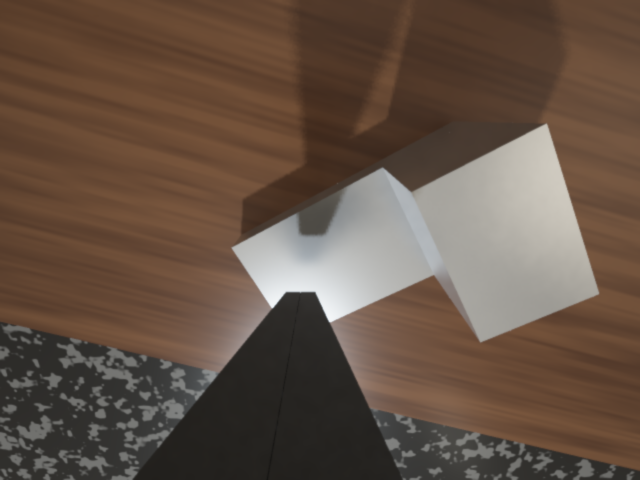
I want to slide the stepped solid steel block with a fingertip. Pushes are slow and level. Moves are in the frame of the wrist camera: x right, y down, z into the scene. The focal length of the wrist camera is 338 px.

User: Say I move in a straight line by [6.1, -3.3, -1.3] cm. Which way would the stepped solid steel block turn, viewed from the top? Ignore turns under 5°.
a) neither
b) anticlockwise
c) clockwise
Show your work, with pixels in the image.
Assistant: The push goes from [301, 299] to [480, 209].
In the image, it goes mostly right.
The center of mass is at [412, 230]. Projected to the push's height, it's at [421, 242].
The push's line passes through the center of mass.
Pushing right, through the center of mass, slides it with almost no turn.
Answer: a

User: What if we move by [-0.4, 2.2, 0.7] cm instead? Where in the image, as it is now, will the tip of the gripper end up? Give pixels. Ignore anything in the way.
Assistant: [291, 351]

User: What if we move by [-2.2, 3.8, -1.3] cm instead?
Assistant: [234, 418]

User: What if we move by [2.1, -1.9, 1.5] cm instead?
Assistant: [352, 249]

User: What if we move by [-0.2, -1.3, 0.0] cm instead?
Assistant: [296, 265]

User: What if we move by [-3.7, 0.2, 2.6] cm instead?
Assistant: [222, 294]

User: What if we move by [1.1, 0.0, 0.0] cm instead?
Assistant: [330, 299]

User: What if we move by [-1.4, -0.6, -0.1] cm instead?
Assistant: [264, 285]

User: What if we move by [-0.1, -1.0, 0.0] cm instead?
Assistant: [299, 273]
